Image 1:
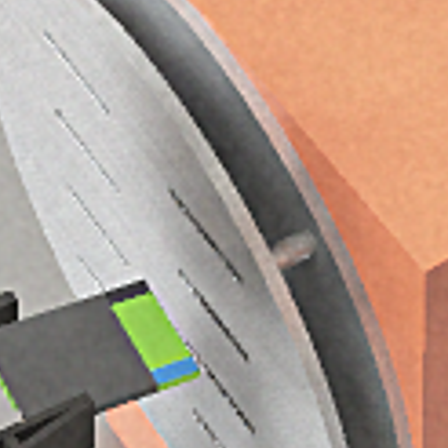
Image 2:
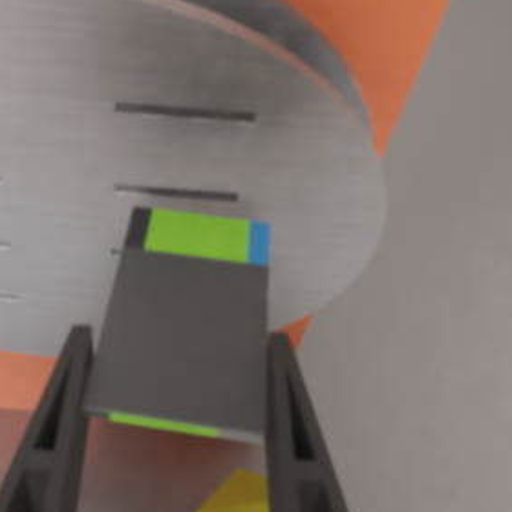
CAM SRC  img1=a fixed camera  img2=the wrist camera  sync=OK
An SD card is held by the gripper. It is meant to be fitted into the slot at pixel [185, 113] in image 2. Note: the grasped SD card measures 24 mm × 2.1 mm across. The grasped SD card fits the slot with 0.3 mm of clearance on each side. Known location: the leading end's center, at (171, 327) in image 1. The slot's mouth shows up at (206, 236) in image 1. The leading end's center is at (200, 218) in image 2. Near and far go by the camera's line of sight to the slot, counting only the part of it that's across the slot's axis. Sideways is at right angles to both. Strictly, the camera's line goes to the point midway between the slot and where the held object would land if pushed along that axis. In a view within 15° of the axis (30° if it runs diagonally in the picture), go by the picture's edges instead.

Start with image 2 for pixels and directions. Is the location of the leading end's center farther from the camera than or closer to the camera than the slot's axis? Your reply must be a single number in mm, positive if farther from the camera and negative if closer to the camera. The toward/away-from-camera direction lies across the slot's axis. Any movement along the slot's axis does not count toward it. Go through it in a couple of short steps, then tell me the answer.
Image 2: leading end at (200, 218), slot at (185, 113)
Image 1: leading end at (171, 327), slot at (206, 236)
Let g be the gap along the axis, d the offset away from image 2's camera, and s the offset to the right in image 2
s ≈ 3.3 mm
In image 2 it looks 17.4 mm out along the axis: 0.8 g + 0.6 d - 0.01 s = 17.4
In image 1 it looks 11.3 mm across the axis (down is positive): 0.59 d + 0.81 s = 11.3
Solving: g = 10.8 mm, d = 14.6 mm
Answer: 14.6
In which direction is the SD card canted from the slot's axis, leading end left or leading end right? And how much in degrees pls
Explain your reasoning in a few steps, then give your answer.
Leading end at (200, 218)
30 mm back along its center line: (174, 409)
If it were straight, that would be at (195, 431)
The difference has a component of 21.5 px left
At about 7.42 px/mm, that's 21.5 / 7.42 = 2.9 mm
Its tail end leans asin(2.9 / 30) = 6° that way, so its leading end points right
Answer: 6° right
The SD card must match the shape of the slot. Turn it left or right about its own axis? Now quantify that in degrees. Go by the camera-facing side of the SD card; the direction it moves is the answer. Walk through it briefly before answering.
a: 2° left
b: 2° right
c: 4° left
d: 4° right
Across its leading end, its midline runs from (133, 209) to (269, 226)
Matched to the slot, that would run from (133, 206) to (268, 229)
So it's rolled about 4° left
Answer: d
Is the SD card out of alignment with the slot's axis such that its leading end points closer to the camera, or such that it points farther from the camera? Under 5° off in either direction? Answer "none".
Farther
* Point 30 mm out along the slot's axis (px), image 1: (57, 321)
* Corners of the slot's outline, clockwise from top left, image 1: (170, 187), (242, 278), (242, 287), (171, 196)
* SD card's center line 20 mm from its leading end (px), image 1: (67, 363)
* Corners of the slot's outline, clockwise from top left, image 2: (115, 102), (256, 113), (254, 123), (115, 112)
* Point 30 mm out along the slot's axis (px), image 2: (176, 296)
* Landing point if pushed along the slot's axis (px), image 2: (202, 163)
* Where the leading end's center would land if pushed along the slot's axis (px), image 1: (222, 297)
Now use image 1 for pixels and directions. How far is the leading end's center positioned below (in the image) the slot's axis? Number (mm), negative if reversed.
11.2
